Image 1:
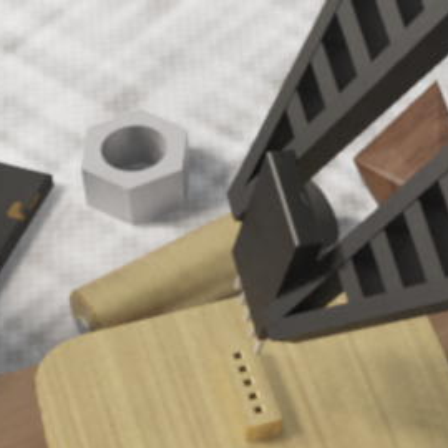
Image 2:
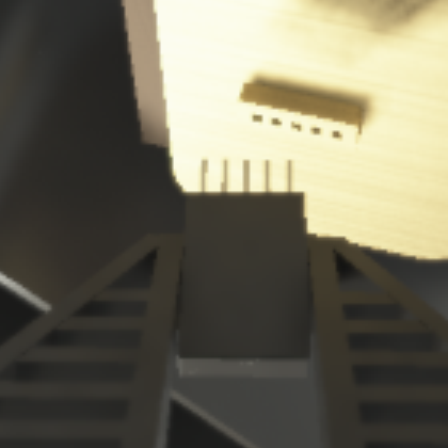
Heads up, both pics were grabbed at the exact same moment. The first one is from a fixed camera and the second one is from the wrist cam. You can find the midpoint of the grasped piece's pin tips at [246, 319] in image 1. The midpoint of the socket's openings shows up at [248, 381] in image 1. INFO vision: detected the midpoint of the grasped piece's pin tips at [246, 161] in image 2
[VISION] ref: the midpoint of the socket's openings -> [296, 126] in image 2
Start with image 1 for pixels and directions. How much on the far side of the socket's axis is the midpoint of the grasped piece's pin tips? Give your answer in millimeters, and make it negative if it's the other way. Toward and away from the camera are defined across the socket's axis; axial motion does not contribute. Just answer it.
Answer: +4.4
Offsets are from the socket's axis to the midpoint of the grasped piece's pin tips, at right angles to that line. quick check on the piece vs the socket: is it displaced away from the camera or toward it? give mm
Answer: away from the camera, 4.4 mm
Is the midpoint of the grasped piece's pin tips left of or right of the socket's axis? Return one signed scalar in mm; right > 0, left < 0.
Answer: +0.5
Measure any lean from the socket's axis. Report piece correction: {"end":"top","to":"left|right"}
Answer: {"end":"top","to":"left"}
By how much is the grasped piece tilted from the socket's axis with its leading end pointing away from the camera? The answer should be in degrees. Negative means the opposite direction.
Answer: +13.2
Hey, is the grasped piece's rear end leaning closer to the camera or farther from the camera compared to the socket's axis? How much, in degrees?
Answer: 13.2 degrees closer
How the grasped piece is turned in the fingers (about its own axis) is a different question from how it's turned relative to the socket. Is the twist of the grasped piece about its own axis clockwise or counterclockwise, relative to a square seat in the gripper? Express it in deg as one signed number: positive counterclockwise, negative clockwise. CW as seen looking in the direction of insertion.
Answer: 0.0
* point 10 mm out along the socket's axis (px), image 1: [244, 333]
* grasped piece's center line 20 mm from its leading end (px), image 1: [277, 243]
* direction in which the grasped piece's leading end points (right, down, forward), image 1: [-0.22, 0.45, 0.86]
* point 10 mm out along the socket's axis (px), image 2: [275, 190]
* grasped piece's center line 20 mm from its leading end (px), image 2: [245, 287]
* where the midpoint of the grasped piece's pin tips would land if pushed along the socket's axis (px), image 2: [264, 112]
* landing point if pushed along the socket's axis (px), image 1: [249, 357]
